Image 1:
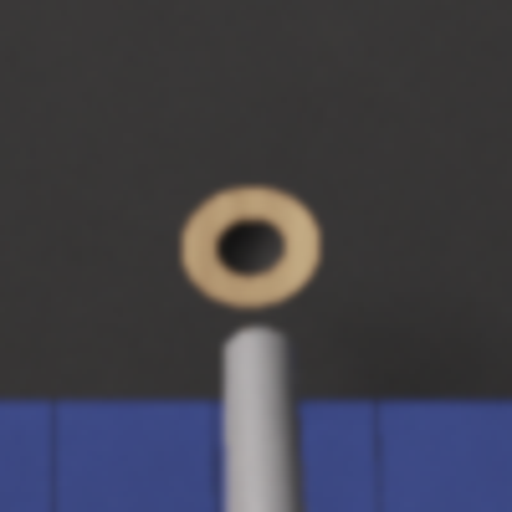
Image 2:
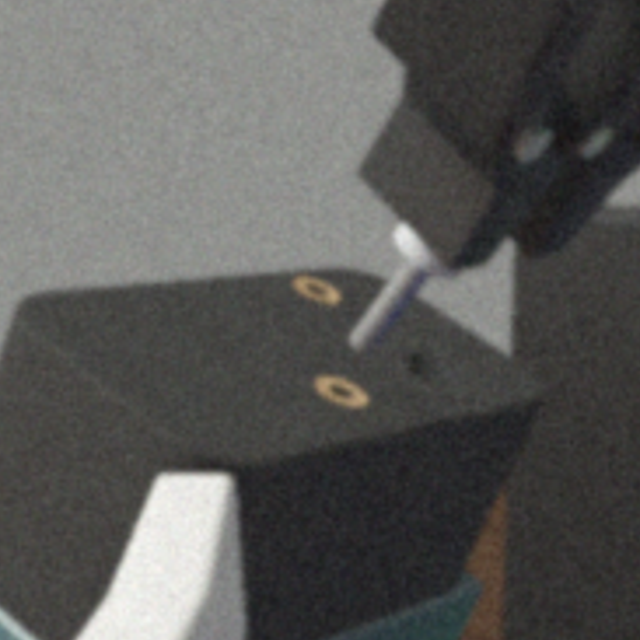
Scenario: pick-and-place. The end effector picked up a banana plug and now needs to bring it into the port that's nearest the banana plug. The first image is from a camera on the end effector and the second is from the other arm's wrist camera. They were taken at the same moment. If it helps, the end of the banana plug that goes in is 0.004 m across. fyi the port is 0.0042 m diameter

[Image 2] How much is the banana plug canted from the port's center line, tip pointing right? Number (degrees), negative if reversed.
-12

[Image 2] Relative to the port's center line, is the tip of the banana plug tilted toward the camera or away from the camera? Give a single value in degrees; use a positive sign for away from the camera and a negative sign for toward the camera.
8
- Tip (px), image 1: (260, 343)
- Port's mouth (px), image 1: (250, 247)
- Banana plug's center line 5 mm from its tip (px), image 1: (263, 432)
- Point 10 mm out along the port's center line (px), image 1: (263, 380)
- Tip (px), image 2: (360, 347)
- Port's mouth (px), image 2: (341, 391)
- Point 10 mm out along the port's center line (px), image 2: (366, 331)
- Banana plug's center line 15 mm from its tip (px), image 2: (417, 269)
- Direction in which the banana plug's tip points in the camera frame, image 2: [-0.55, 0.70, 0.46]
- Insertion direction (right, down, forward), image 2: [-0.38, 0.85, 0.35]
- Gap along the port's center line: 7.3 mm
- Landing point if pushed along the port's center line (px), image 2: (341, 391)
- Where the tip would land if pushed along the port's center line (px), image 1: (251, 247)
